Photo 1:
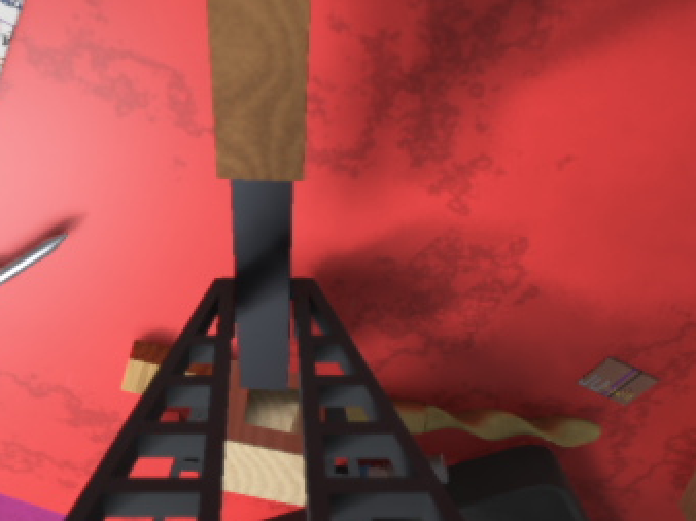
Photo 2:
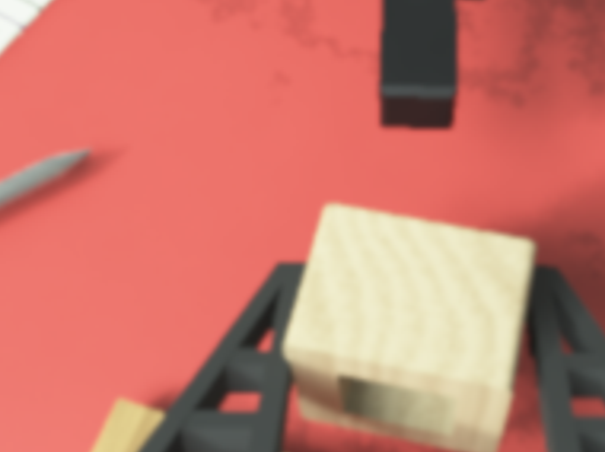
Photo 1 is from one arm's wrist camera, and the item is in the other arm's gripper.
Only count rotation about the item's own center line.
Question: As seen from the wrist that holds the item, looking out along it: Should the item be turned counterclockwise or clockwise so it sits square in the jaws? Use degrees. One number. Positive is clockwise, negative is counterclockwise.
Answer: 0
